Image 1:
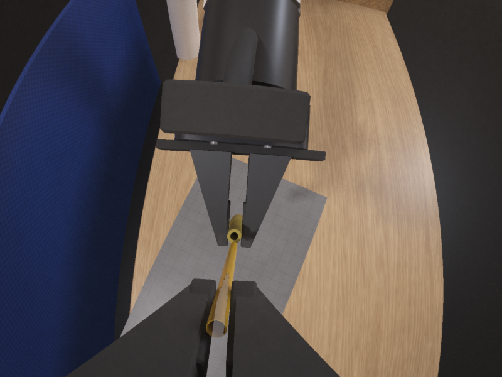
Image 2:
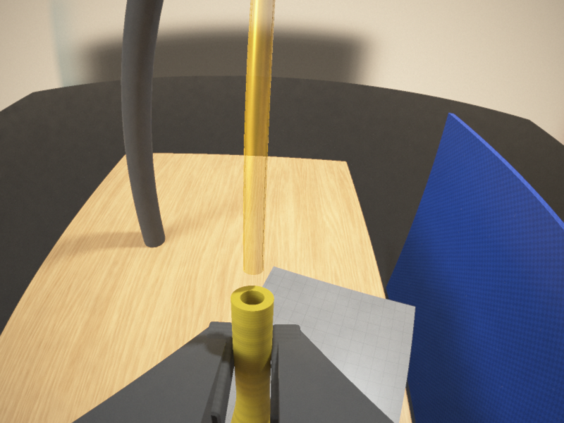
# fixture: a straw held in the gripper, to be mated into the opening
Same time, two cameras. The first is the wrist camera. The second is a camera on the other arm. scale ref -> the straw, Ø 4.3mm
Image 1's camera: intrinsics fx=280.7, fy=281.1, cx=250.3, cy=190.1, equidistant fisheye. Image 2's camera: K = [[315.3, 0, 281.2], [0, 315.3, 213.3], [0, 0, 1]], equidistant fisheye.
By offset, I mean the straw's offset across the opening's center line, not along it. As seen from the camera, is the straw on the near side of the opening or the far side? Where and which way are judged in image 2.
far
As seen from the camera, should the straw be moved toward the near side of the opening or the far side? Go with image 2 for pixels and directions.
near
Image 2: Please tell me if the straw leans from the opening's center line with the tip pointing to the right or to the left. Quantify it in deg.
0 deg
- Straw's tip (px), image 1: [233, 245]
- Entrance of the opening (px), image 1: [234, 236]
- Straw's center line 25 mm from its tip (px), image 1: [232, 252]
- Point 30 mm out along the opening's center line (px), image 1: [232, 243]
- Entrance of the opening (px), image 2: [252, 297]
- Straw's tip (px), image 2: [253, 269]
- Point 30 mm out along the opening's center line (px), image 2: [254, 146]
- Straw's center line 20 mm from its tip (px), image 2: [255, 176]
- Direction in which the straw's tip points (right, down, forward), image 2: [-0.05, 0.93, 0.36]
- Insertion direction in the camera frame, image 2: [-0.05, 0.93, 0.36]
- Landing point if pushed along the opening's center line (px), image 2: [253, 283]
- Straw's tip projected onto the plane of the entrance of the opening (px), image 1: [233, 244]
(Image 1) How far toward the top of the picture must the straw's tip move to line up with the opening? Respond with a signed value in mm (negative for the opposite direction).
5.0
